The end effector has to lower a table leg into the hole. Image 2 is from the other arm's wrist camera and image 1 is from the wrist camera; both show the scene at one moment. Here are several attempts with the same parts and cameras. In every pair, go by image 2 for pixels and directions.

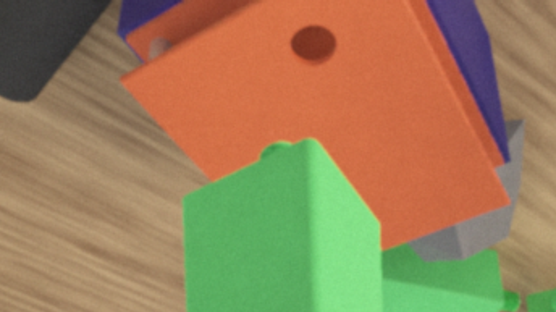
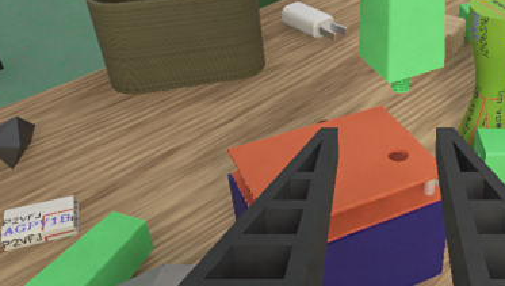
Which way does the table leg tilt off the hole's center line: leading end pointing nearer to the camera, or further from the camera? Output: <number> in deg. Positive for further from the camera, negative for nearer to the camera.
2
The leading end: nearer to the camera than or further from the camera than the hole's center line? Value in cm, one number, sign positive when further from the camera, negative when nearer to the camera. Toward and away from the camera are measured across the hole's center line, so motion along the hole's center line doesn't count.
0.6
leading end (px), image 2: (400, 87)
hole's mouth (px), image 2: (398, 155)
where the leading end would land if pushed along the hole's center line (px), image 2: (397, 146)
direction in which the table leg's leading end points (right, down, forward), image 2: [0.00, 0.78, 0.63]

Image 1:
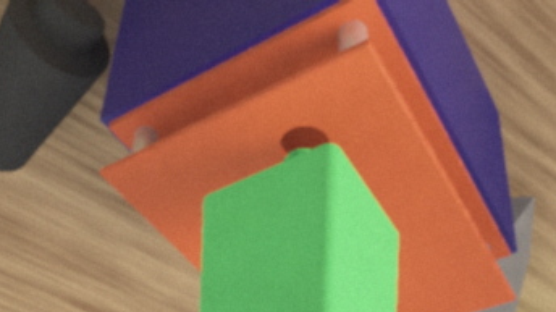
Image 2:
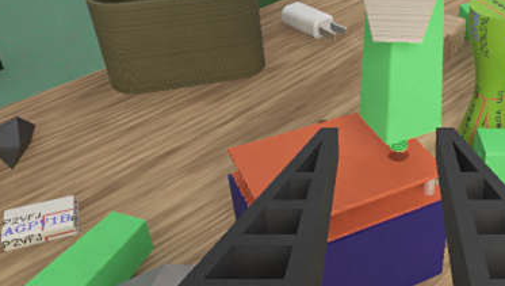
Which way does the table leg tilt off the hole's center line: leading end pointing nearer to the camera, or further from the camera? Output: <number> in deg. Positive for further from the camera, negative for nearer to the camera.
0
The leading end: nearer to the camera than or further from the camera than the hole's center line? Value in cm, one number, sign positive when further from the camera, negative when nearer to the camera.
0.0
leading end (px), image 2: (398, 146)
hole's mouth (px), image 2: (398, 155)
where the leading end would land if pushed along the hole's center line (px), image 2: (398, 155)
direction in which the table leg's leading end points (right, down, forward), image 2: [-0.02, 0.80, 0.60]
